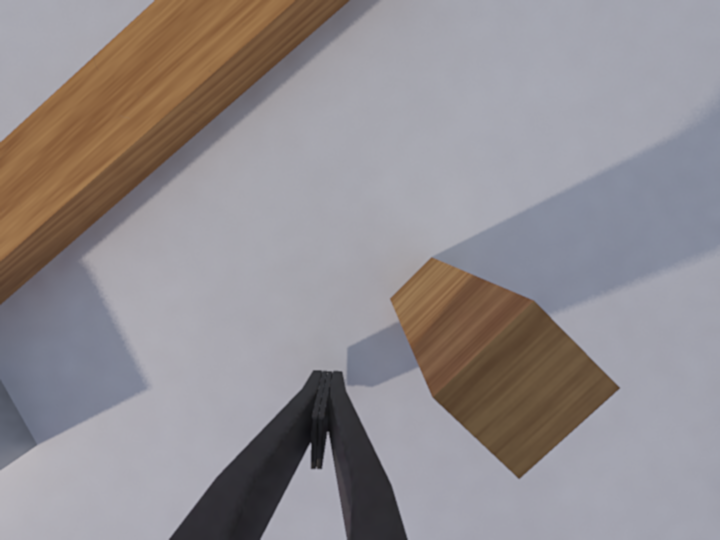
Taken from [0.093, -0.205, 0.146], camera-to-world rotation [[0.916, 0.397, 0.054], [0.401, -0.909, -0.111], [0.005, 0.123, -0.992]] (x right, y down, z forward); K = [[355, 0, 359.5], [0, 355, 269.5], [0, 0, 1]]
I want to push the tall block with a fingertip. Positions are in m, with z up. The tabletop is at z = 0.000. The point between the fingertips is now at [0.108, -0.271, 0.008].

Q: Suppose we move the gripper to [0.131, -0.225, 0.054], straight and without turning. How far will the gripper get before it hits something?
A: About 0.035 m

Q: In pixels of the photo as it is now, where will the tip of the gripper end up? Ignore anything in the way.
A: [458, 351]
